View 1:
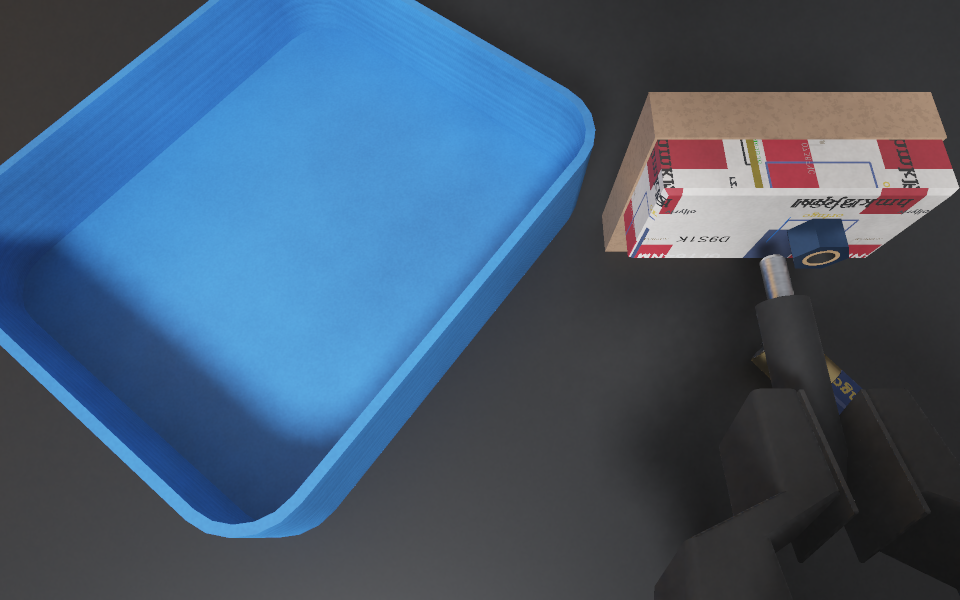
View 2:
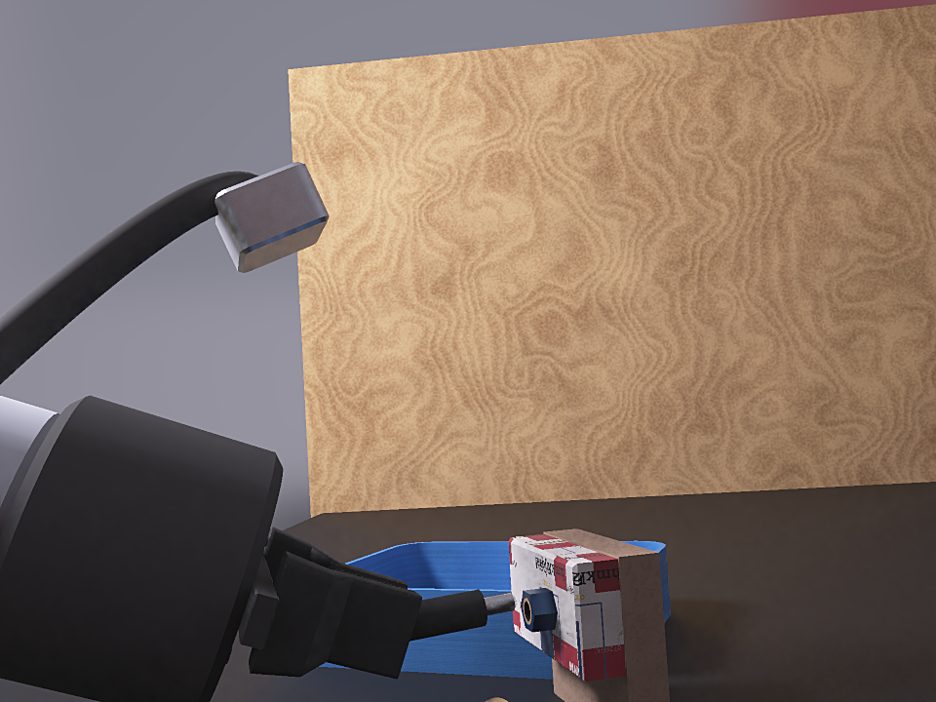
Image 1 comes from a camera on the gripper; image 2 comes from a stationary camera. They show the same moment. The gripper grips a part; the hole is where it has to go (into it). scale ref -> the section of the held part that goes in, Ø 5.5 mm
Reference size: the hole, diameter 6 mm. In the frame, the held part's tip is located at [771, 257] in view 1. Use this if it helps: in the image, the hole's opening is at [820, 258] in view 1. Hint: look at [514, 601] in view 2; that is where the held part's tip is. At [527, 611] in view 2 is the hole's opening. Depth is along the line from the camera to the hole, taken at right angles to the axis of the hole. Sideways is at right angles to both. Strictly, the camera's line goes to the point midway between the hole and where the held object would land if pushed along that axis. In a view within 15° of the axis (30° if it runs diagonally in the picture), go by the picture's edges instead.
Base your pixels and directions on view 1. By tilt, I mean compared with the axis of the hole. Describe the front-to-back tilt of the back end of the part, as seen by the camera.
Leaning away from the camera
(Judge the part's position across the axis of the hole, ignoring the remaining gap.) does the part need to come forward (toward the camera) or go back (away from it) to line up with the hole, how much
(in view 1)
back, 6.8 mm
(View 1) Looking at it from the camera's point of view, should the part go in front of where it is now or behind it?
behind
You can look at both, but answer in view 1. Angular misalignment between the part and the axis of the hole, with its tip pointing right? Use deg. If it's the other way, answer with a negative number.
-1
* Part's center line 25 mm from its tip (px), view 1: [796, 364]
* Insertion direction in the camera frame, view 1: [0.00, -0.93, 0.37]
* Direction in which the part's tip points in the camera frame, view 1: [-0.06, -0.95, 0.32]
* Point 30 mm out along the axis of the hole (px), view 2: [429, 623]
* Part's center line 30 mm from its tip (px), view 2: [421, 619]
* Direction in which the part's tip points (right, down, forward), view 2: [0.94, -0.10, 0.32]
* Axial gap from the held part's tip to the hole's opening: 0.3 mm
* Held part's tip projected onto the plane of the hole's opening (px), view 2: [515, 601]
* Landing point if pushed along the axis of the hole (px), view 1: [771, 256]
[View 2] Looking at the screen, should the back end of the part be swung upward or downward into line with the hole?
upward
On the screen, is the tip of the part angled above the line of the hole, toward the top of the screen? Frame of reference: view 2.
Yes
